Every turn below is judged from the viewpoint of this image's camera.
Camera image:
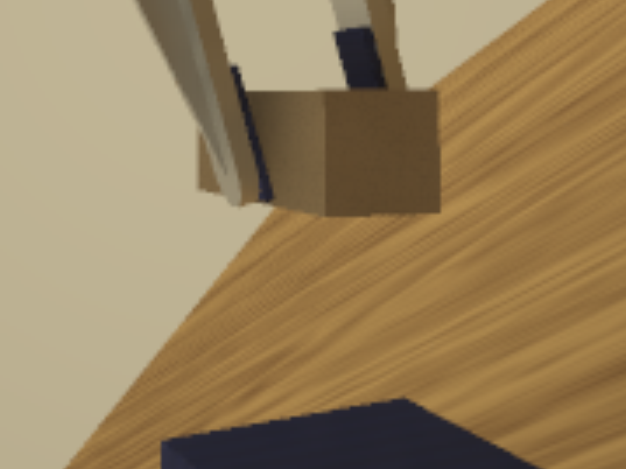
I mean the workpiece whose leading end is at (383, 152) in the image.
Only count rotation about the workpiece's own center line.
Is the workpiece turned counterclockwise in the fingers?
No
